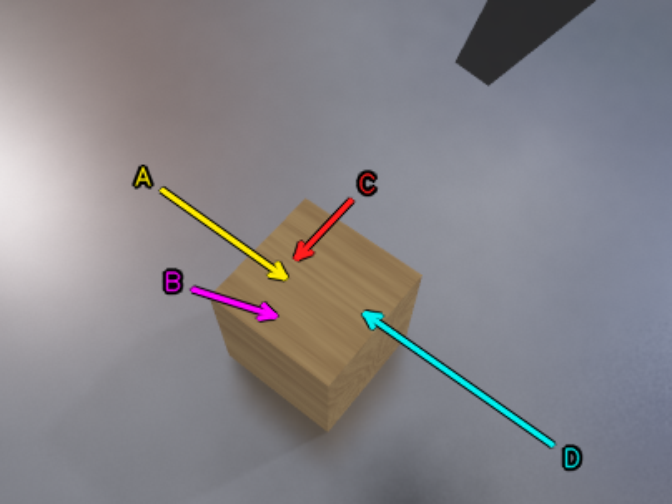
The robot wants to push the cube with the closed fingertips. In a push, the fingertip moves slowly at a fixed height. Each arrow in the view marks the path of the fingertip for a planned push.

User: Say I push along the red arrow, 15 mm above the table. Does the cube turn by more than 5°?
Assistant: Yes.
